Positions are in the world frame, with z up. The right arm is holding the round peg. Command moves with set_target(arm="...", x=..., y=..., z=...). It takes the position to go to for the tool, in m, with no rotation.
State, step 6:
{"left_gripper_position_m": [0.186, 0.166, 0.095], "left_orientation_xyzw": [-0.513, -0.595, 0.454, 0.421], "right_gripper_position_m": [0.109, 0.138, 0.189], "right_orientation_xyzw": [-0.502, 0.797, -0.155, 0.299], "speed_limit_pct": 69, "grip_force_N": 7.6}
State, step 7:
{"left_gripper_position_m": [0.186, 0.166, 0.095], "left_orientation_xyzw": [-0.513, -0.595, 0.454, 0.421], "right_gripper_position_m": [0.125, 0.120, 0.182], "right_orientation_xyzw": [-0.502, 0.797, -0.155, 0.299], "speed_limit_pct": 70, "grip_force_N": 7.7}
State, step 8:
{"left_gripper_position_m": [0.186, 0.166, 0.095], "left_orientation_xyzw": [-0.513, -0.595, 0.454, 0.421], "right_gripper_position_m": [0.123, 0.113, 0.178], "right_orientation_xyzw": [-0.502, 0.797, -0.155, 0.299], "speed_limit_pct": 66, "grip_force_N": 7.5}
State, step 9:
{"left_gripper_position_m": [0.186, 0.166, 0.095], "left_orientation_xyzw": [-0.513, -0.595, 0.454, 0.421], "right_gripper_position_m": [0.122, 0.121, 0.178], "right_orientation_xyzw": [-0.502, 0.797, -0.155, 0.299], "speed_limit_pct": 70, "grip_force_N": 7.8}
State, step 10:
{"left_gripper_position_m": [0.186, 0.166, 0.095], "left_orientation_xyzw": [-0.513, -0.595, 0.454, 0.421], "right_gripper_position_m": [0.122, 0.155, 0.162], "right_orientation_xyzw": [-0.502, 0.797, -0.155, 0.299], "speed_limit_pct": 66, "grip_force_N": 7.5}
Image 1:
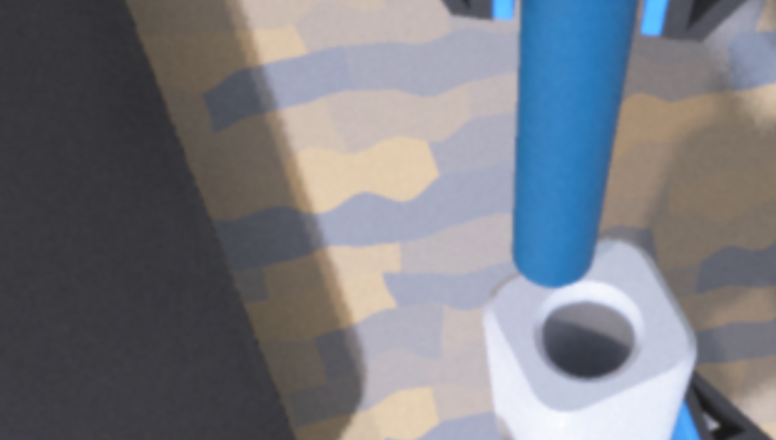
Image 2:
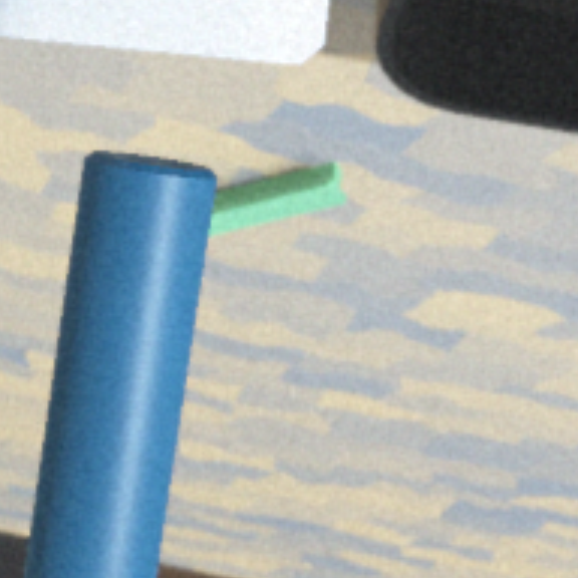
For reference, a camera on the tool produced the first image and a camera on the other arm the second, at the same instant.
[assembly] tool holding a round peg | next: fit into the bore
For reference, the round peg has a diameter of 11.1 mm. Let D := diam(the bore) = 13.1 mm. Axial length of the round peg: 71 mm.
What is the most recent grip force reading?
7.5 N
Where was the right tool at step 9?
[0.122, 0.121, 0.178]
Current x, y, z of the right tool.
[0.122, 0.155, 0.162]
